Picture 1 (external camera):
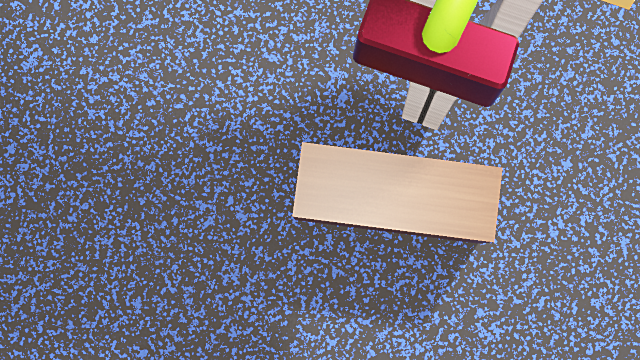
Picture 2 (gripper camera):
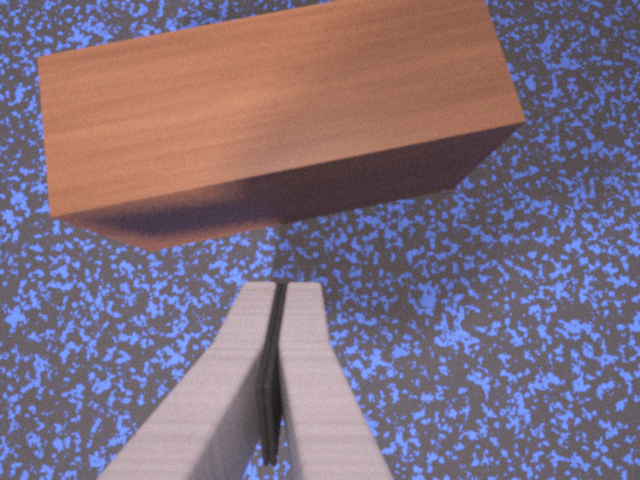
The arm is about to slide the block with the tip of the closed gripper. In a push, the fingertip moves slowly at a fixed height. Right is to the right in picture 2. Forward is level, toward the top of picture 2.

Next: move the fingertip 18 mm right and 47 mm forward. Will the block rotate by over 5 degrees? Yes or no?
Yes

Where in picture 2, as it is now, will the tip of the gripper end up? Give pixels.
[351, 146]

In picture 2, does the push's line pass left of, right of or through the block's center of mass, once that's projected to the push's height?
Right of it

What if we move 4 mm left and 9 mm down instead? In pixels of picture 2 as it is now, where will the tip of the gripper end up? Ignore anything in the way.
[274, 316]

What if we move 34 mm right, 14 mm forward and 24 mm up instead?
[436, 248]

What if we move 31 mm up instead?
[266, 319]
